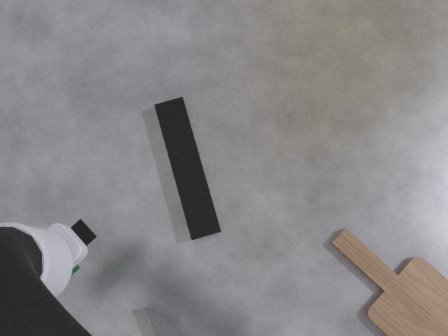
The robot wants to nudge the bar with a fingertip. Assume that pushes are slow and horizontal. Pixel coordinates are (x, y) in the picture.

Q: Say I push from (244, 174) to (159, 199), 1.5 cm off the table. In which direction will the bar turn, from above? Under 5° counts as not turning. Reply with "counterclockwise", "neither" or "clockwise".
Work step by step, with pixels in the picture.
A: In the picture, it goes mostly left.
The center of mass is at (187, 167).
The push's line passes below the center of mass.
Pushing left, below the center of mass, turns it clockwise.
Answer: clockwise
